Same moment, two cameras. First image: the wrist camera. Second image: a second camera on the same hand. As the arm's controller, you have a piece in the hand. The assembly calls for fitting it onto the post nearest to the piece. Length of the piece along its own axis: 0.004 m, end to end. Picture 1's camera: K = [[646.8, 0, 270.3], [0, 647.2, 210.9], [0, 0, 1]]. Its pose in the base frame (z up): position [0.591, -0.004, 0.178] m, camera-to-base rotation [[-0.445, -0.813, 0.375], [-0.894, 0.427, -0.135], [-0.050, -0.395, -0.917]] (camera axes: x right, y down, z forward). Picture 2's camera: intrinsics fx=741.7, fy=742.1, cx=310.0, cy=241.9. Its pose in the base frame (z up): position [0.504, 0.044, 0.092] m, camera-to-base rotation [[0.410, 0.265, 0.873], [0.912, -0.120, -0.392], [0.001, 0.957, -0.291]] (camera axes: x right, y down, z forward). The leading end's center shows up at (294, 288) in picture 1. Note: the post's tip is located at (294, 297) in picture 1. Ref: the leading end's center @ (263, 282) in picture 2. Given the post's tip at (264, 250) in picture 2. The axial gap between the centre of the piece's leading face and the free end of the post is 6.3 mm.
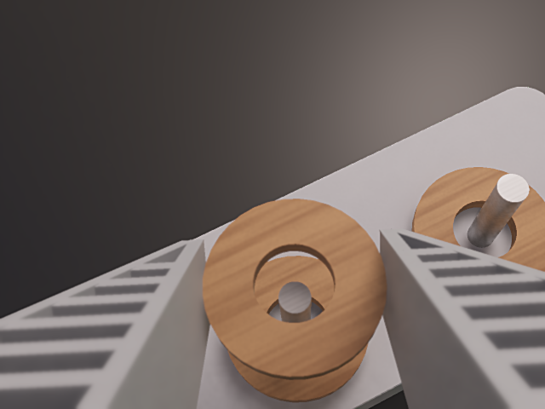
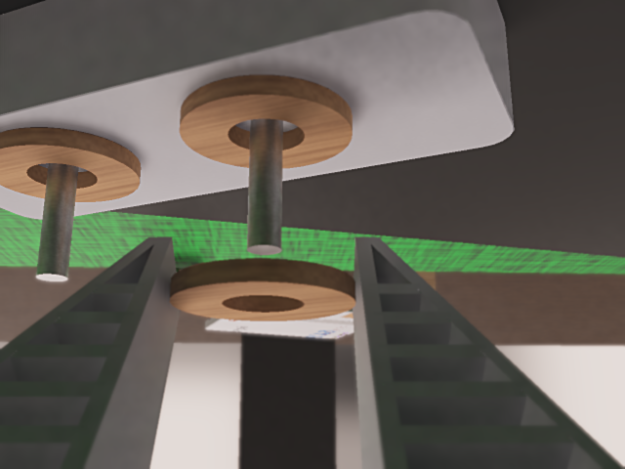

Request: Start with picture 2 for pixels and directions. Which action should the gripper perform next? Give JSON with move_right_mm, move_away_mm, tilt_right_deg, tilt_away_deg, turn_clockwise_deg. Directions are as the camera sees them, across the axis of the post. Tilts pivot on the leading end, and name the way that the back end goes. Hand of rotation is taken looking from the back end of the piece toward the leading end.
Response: {"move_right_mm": 0.0, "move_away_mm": 0.1, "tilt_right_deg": 0, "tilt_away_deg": 0, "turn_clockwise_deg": 0}
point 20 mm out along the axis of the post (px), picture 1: (292, 265)
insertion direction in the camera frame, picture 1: [0.05, 0.40, 0.92]
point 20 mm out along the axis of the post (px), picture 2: (262, 356)
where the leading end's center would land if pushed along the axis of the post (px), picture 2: (264, 249)
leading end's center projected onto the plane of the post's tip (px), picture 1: (294, 297)
